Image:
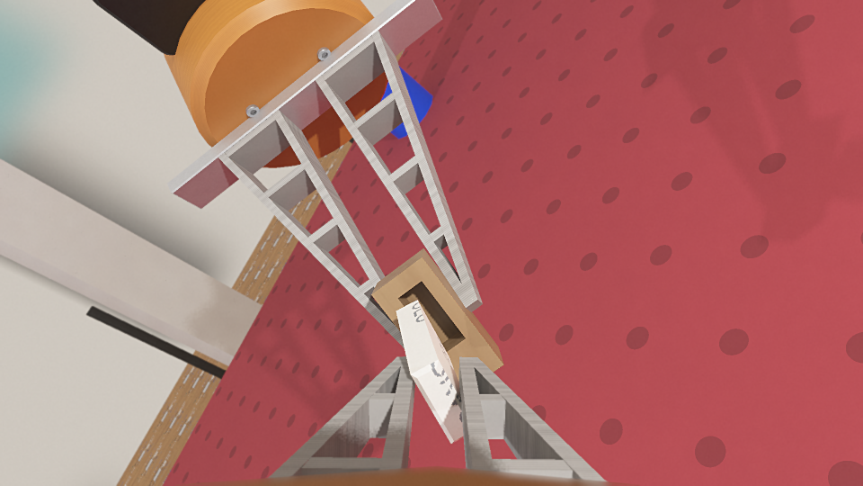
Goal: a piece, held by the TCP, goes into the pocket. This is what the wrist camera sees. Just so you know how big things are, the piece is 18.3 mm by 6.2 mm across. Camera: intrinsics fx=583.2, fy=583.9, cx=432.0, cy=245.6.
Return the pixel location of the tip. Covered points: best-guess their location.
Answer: (422, 332)

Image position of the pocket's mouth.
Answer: (431, 318)

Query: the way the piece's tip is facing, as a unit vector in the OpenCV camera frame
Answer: [-0.14, -0.24, 0.96]

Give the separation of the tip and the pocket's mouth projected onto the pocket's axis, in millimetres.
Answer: 7.7

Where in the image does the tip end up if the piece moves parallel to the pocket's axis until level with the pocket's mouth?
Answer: (423, 324)

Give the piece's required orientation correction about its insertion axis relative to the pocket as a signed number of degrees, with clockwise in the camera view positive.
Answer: -10°

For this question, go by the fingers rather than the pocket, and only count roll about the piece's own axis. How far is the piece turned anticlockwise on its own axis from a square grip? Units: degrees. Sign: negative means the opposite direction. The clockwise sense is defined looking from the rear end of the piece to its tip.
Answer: 27

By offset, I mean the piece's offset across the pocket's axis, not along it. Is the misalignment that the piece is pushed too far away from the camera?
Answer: Yes

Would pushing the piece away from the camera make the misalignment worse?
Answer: Yes

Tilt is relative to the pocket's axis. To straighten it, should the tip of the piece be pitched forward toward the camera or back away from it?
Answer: The tip should be pitched back away from the camera.

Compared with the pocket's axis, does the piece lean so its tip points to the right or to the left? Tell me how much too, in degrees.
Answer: 9 deg left
